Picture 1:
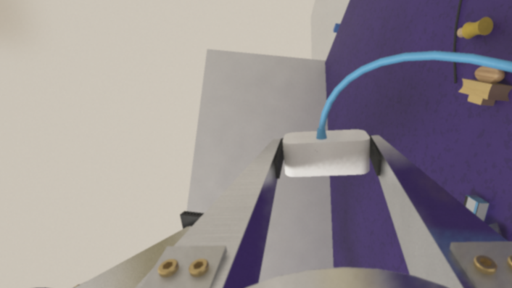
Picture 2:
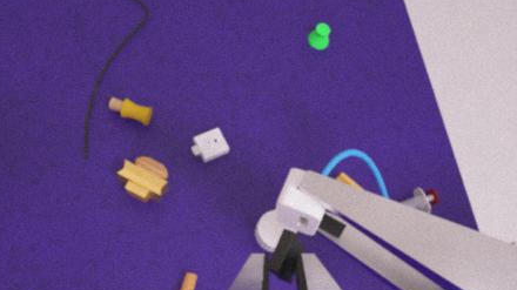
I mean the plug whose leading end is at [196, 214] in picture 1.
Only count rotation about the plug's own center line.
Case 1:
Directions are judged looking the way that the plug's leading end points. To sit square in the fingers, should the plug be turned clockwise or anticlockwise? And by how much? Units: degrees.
Clockwise, 14°

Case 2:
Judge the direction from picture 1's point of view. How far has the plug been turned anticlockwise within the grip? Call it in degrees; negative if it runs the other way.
-14
